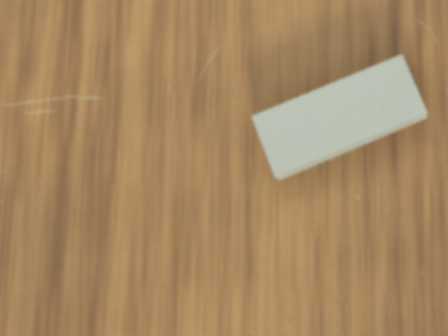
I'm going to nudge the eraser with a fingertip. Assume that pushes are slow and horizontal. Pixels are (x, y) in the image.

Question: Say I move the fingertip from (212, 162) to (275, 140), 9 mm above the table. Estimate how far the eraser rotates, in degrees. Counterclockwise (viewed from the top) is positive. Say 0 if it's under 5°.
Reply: 0
